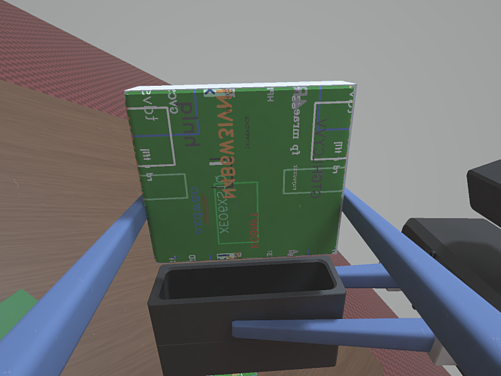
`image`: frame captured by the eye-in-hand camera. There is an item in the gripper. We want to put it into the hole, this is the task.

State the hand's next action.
It's lined up and straight, so push it straight in.
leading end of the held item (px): (245, 247)
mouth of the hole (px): (246, 277)
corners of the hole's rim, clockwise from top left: (166, 268), (324, 259), (336, 287), (156, 298)
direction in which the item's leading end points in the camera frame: [0.02, 0.91, 0.40]
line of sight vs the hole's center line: 49°
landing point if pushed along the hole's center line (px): (246, 277)
